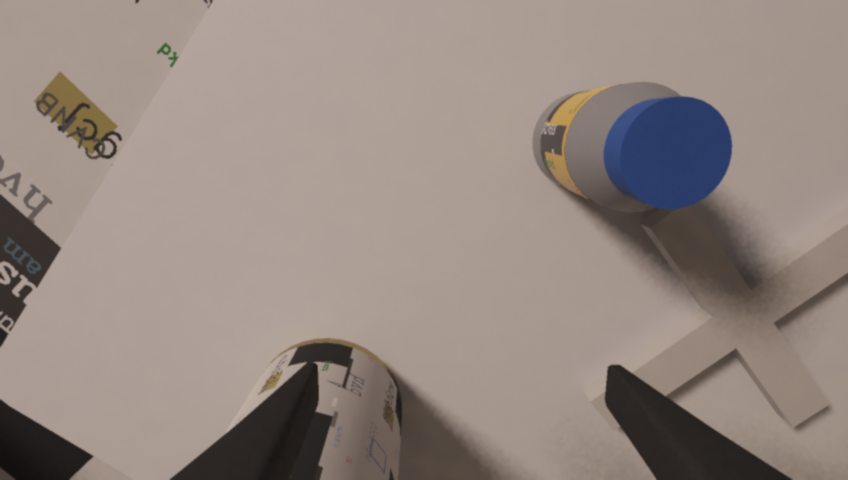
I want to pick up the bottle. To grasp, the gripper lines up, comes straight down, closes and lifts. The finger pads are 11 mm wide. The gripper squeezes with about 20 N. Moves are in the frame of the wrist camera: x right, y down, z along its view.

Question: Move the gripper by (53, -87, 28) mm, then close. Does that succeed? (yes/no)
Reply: no

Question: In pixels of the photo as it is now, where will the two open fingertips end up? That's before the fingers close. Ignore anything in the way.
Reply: (525, 47) and (758, 50)

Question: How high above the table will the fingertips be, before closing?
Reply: 58 mm

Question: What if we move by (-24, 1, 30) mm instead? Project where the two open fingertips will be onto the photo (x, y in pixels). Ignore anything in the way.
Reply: (255, 355) and (486, 357)

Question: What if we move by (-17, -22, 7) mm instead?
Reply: (253, 282) and (526, 284)
